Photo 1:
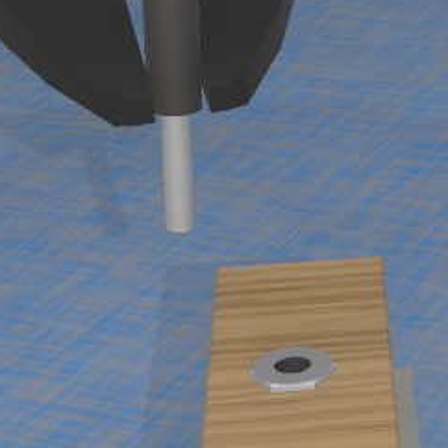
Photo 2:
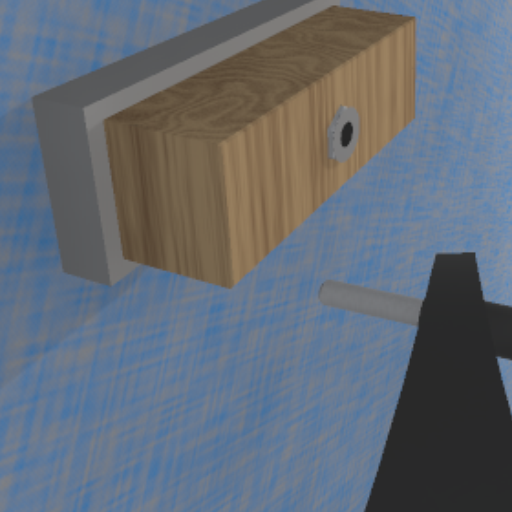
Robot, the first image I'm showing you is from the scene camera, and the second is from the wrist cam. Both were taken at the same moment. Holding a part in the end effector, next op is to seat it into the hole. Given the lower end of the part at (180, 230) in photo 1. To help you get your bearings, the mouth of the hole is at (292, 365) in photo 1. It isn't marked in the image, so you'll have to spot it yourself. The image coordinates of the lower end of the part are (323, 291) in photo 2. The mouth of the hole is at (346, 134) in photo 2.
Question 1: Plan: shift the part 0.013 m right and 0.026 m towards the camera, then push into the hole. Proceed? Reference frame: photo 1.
Not yet. Swing the part's tail end 4° left, pivoting on its tip. Then make that move, and guide it straight in.
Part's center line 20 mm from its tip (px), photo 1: (174, 93)
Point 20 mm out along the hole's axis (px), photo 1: (279, 223)
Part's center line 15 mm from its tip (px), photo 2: (409, 310)
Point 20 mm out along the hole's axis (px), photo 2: (448, 154)
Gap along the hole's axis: 0.009 m
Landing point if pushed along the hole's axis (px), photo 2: (274, 278)
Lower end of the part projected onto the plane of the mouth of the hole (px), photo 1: (187, 289)
